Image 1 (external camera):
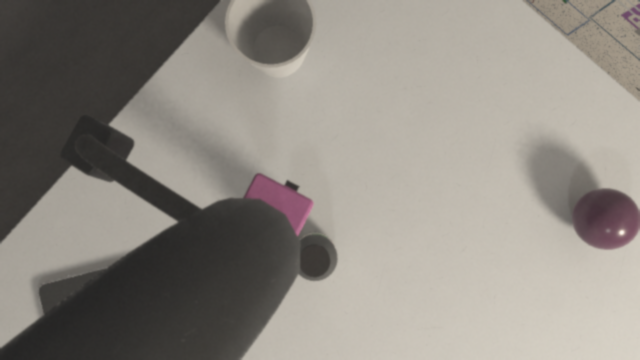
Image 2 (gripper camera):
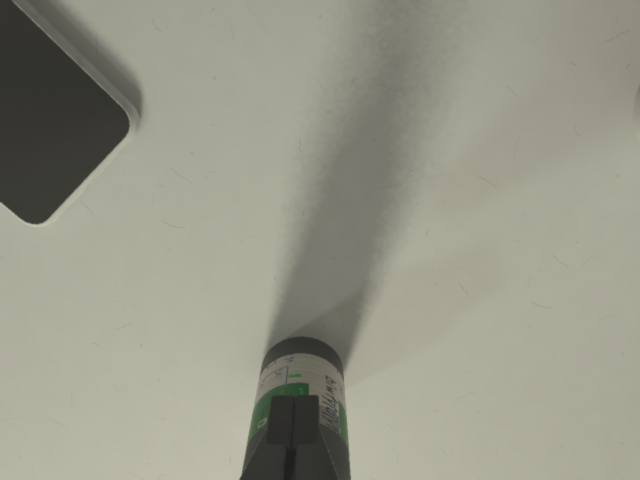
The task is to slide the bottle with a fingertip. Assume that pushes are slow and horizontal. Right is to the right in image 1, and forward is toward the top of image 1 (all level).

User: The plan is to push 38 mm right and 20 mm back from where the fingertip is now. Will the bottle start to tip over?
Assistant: Yes.
